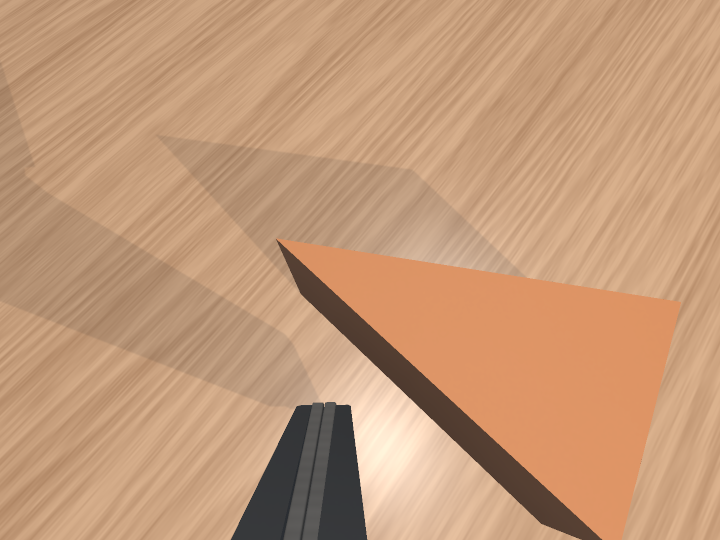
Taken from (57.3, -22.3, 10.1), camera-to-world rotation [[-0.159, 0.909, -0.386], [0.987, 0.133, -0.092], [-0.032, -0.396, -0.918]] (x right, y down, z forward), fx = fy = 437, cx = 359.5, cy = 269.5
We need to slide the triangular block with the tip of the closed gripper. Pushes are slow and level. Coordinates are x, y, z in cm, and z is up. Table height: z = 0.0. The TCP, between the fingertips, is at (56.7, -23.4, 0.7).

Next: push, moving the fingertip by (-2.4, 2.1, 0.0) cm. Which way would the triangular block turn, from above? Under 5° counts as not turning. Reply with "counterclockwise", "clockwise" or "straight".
clockwise
